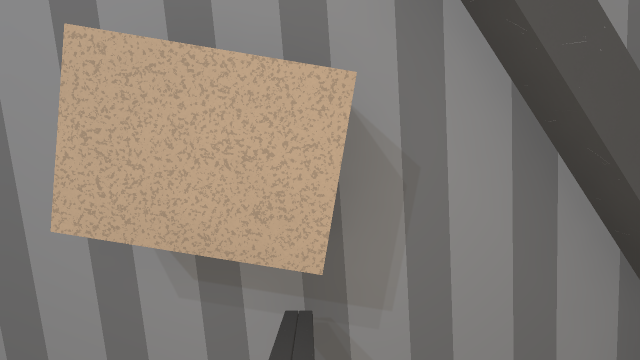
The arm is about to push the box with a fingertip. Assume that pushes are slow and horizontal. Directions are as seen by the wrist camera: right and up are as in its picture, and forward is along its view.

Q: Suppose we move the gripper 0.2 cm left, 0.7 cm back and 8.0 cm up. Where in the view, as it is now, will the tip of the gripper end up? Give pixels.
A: (293, 132)

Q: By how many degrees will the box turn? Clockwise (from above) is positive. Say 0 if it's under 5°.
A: -41
